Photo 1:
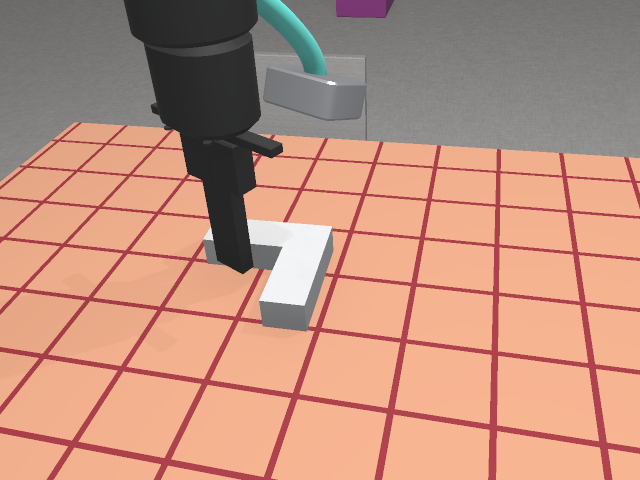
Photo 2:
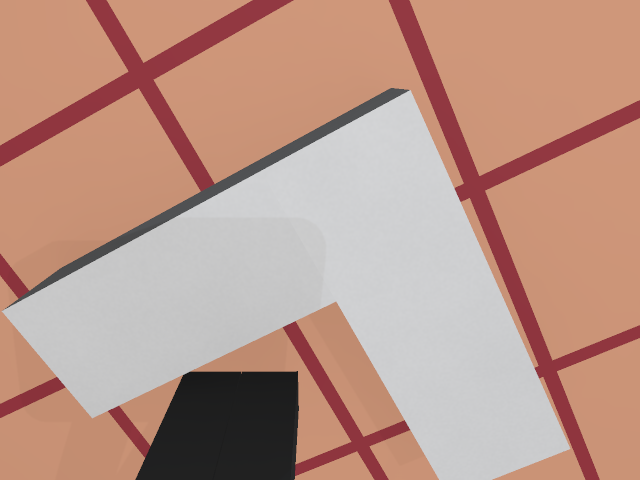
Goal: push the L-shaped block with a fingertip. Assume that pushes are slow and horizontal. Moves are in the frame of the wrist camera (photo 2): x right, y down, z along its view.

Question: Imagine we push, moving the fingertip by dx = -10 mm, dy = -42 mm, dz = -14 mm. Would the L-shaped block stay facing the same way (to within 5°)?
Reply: No

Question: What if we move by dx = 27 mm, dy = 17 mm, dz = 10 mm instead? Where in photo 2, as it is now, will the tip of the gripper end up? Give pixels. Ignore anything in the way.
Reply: (357, 446)

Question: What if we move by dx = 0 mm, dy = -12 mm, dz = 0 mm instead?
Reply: (242, 338)

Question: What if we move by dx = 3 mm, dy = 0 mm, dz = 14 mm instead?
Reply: (265, 373)
